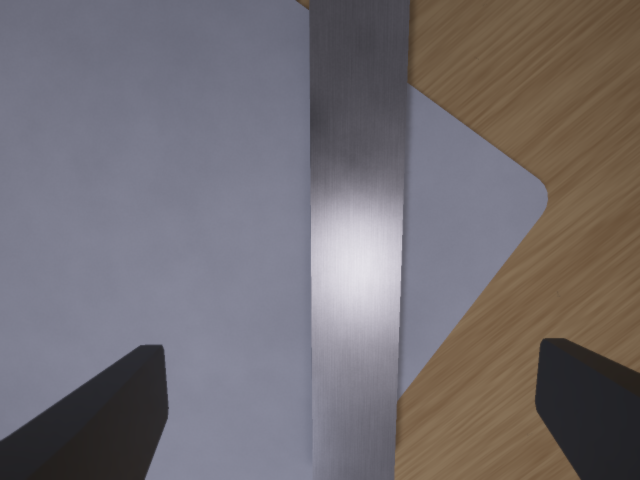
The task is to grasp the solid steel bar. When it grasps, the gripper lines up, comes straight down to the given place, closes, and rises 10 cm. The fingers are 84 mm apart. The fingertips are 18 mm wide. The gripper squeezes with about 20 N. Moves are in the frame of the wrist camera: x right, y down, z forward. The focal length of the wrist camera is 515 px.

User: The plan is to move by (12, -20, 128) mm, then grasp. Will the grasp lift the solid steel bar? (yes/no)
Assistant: yes

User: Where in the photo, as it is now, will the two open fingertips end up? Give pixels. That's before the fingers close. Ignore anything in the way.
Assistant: (273, 264) and (449, 262)

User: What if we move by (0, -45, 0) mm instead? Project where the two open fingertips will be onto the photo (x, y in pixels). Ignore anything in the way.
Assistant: (166, 177) and (537, 173)

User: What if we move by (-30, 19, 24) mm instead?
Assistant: (80, 424) and (389, 418)

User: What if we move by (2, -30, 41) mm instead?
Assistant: (213, 244) and (487, 240)
